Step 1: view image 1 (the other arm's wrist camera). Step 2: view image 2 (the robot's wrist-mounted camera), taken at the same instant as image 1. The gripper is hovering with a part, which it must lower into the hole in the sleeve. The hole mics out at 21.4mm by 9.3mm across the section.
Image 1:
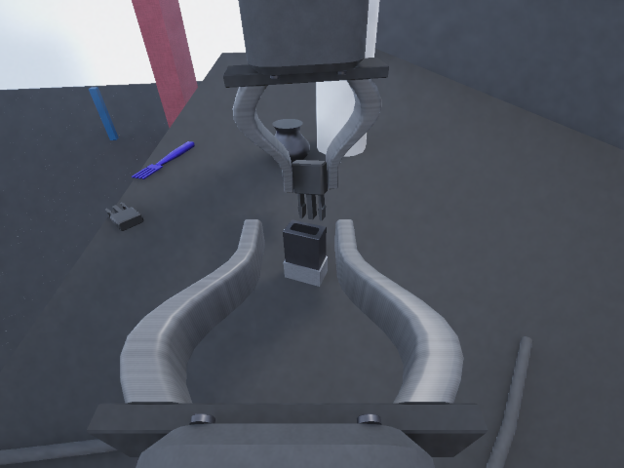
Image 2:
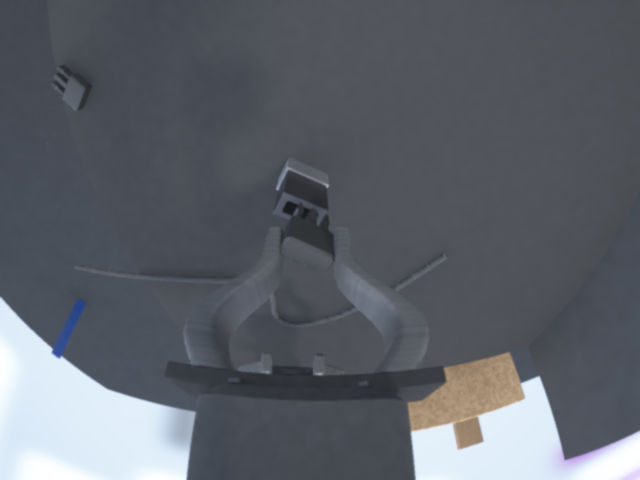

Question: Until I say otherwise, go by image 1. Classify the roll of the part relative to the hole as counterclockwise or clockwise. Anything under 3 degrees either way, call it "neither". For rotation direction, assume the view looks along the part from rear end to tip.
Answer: neither
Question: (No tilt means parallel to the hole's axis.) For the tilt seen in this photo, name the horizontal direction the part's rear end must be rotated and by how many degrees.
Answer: Right, 3°
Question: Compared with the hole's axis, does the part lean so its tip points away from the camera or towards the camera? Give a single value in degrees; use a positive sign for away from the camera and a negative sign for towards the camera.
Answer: -9
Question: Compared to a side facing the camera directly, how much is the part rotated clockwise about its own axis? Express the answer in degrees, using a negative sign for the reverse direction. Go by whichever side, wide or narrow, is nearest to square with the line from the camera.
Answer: 23
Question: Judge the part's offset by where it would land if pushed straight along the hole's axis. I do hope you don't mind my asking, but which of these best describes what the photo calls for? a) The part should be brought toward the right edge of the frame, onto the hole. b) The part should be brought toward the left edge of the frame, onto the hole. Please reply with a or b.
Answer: b
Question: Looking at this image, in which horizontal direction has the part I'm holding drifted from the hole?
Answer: To the right.
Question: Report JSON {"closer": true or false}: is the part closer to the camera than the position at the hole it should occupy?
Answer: {"closer": false}
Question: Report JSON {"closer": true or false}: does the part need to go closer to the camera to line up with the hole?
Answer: {"closer": true}
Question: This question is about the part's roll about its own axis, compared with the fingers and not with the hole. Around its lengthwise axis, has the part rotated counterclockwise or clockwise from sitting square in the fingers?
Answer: clockwise
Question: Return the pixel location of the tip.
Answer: [312, 217]
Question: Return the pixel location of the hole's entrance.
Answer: [304, 228]
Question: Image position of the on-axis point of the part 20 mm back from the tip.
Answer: [310, 192]
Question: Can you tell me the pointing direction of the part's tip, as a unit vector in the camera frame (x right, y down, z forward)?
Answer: [0.07, 0.88, 0.47]
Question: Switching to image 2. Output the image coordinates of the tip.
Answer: [311, 214]
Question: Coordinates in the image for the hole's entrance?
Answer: [300, 212]
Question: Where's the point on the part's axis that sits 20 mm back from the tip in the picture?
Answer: [309, 231]
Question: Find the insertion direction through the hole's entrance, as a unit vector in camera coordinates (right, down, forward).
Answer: [-0.02, -0.65, 0.76]
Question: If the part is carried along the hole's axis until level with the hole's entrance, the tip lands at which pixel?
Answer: [311, 207]
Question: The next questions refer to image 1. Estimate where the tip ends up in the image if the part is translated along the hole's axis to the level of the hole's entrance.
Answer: [312, 225]
